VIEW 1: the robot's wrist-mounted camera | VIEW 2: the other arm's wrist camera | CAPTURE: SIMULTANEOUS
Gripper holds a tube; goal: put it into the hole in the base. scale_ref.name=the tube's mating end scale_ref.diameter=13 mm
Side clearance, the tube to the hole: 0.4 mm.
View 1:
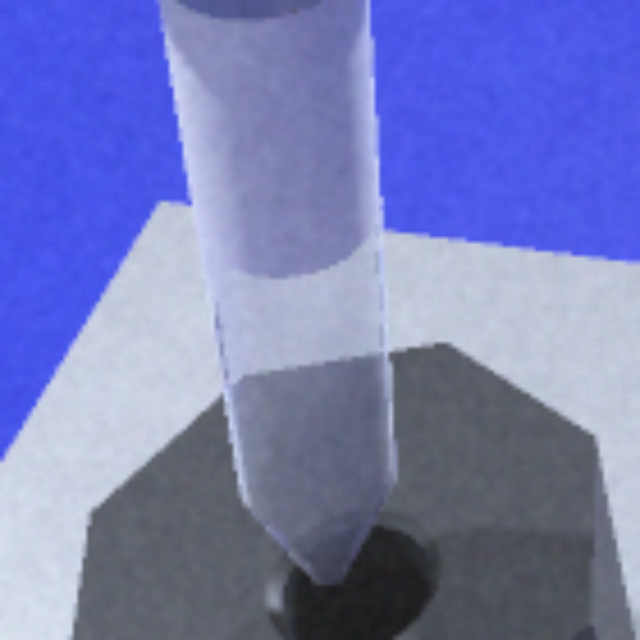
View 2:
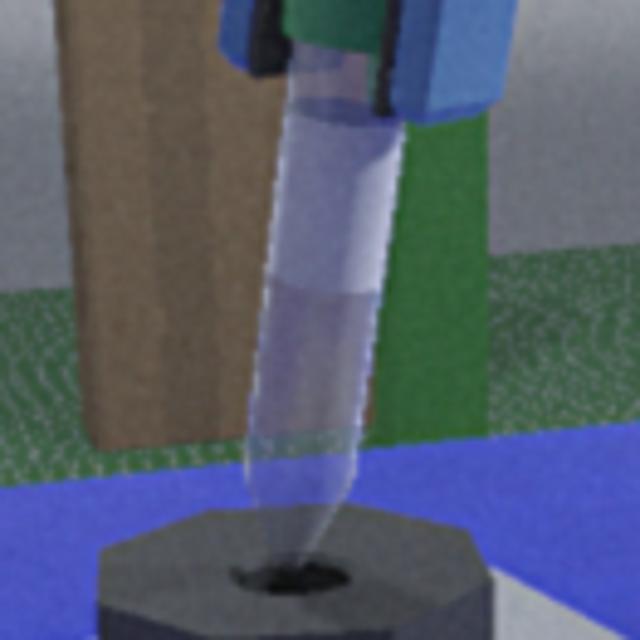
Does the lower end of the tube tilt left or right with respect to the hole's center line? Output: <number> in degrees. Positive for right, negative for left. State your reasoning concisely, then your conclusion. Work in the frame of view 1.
Lower end at (327, 571)
50 mm back along its center line: (267, 33)
If it were straight, that would be at (118, 53)
The difference has a component of 146.0 px right
At about 15.86 px/mm, that's 146.0 / 15.86 = 9.2 mm
Its top leans asin(9.2 / 50) = 11° that way, so its lower end points left
Final answer: -11

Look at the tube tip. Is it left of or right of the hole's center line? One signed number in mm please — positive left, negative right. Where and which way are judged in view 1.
+1.7

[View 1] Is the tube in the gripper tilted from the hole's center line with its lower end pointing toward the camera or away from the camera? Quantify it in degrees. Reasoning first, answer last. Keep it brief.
If it were straight, the tube would be seen about 44° from end-on
It's seen about 41° from end-on
Its top leans 44 - 41 = 3° toward the camera, so its lower end points away from the camera
Final answer: 3° away

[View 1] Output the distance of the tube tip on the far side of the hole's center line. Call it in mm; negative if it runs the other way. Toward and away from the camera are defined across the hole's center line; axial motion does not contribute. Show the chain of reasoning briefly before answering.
View 1: lower end at (327, 571), hole at (353, 581)
View 2: lower end at (286, 563), hole at (294, 572)
Let g be the gap along the axis, d the offset away from view 1's camera, and s the offset to the right in view 1
s ≈ -1.7 mm
In view 1 it looks 1.7 mm out along the axis: 0.68 g + 0.73 d + 0.01 s = 1.7
In view 2 it looks 1.2 mm out along the axis: 0.94 g + 0.31 d - 0.12 s = 1.2
Solving: g = 0.4 mm, d = 2.0 mm
Final answer: +2.0
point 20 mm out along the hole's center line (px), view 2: (288, 412)
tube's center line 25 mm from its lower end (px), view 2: (311, 372)
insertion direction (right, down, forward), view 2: [0.02, 0.95, 0.32]
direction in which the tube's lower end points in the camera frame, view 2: [-0.13, 0.89, 0.43]
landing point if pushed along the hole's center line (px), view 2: (286, 566)
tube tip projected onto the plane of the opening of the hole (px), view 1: (329, 574)

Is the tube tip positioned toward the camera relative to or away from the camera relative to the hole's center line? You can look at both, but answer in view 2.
away
